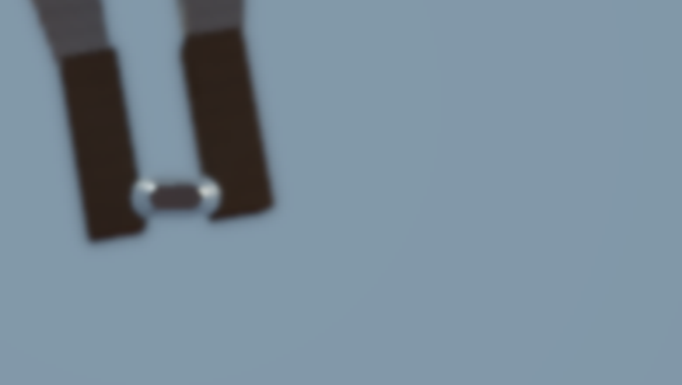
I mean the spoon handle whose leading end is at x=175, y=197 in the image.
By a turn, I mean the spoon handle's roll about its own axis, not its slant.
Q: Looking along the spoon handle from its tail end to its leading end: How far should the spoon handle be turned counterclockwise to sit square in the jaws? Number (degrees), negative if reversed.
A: -8.0

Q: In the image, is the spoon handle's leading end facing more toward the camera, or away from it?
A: Toward

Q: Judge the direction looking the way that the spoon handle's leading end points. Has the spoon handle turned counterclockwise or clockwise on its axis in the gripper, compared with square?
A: Counterclockwise
